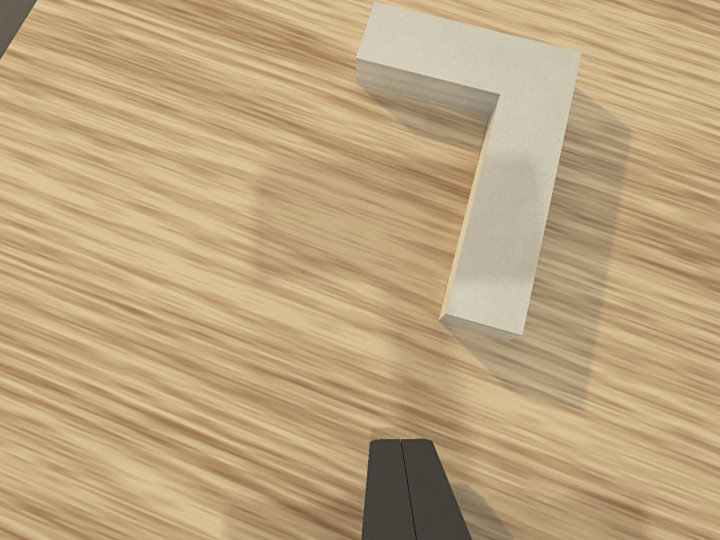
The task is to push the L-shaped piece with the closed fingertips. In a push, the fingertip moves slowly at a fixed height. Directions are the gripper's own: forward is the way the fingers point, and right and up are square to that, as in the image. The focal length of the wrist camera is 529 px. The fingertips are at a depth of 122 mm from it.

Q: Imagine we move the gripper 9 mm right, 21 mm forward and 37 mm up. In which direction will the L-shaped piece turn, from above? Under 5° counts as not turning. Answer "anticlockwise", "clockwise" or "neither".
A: neither

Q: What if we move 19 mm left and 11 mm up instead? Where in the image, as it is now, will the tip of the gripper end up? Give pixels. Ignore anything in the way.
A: (316, 402)

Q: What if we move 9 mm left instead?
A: (359, 446)
